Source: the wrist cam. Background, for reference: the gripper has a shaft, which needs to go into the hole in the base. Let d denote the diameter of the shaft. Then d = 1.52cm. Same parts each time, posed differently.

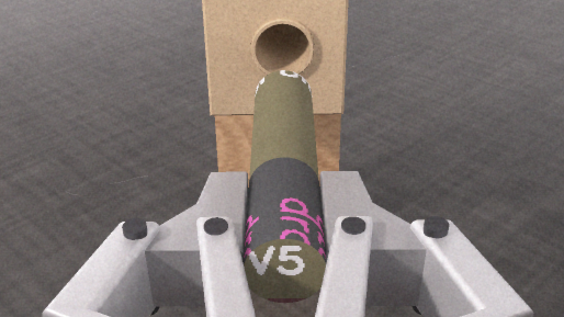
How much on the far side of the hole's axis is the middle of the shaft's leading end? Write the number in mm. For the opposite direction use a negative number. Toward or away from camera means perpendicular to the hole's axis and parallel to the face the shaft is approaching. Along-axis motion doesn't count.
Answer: 5.2

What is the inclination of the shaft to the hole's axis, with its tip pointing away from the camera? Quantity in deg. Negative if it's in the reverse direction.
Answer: 0

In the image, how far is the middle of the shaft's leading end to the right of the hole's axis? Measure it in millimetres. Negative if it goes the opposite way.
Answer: 0.1

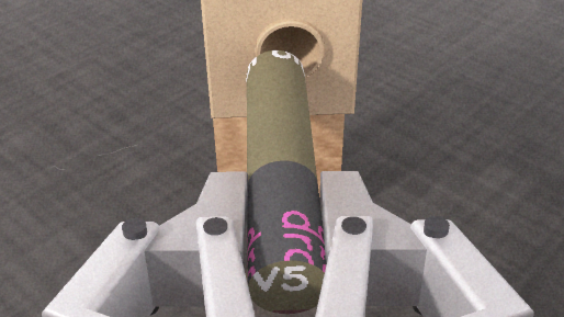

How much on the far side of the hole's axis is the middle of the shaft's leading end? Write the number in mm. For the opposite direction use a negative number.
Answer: 3.7

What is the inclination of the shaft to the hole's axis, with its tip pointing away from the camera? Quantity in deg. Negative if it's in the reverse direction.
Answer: 0

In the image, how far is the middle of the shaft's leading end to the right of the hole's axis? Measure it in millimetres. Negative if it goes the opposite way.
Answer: -4.3

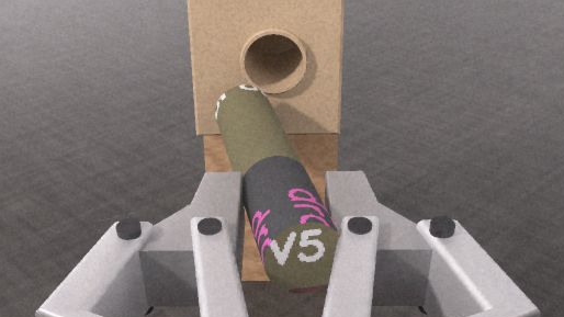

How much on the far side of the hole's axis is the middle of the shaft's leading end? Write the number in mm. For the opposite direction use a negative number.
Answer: 12.9

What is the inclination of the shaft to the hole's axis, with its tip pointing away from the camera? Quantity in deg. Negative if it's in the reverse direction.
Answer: 1

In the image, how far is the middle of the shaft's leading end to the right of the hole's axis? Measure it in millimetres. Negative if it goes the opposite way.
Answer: -7.1

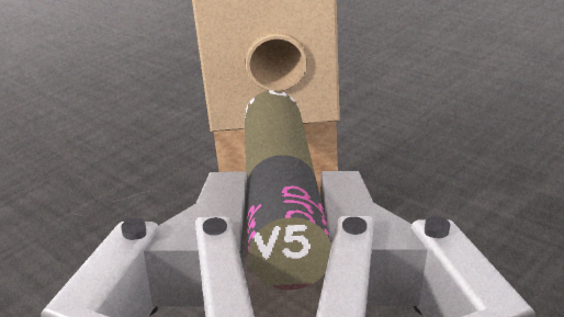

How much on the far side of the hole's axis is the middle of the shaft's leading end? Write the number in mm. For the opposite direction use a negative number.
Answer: 5.1

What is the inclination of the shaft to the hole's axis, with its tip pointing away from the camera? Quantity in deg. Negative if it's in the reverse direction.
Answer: 8

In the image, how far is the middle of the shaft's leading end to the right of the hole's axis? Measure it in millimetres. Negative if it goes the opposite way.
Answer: -2.5

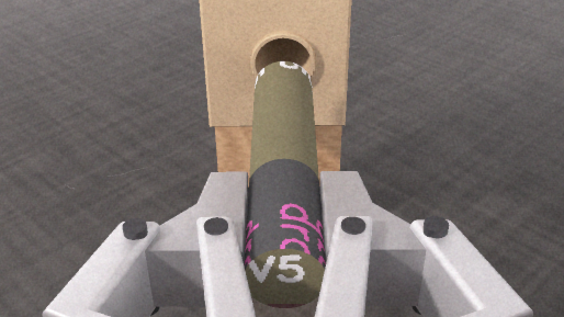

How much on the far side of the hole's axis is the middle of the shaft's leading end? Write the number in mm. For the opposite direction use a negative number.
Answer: 0.0

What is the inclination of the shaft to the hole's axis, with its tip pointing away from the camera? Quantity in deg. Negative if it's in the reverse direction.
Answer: 0

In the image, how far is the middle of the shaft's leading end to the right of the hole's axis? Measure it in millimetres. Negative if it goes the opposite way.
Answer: 0.0

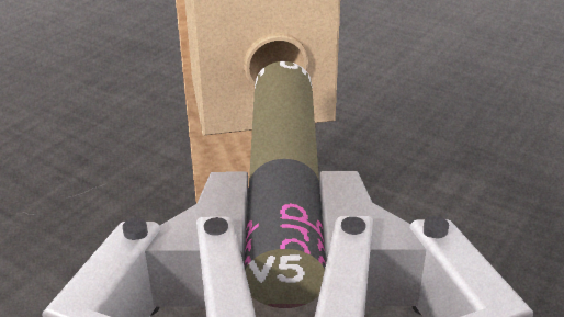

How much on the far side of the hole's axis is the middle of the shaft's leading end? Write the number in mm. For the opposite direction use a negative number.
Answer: -1.6

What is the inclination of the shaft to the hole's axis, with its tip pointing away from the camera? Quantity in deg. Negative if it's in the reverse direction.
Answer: 4

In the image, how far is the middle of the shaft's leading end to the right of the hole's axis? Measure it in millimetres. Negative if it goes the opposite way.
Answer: -0.5

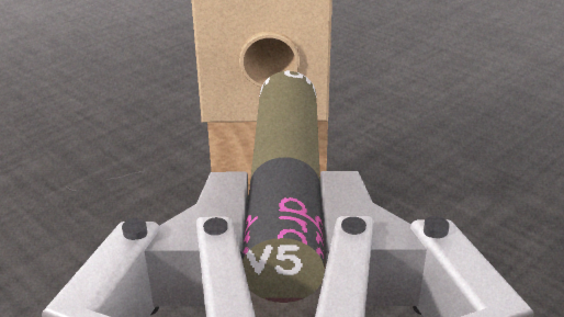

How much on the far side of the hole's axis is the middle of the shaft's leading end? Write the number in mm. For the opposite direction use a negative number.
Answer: -2.9

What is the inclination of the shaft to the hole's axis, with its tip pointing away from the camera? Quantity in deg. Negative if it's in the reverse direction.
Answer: 2

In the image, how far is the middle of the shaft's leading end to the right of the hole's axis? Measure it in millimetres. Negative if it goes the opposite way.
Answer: 5.3

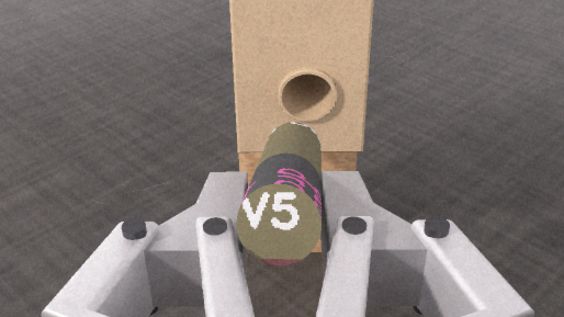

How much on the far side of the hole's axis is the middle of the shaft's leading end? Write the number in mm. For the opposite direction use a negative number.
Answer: 0.9

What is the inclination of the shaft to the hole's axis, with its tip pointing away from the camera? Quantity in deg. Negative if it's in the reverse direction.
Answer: 24

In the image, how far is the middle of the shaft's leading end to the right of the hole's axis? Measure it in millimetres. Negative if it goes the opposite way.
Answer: -4.7
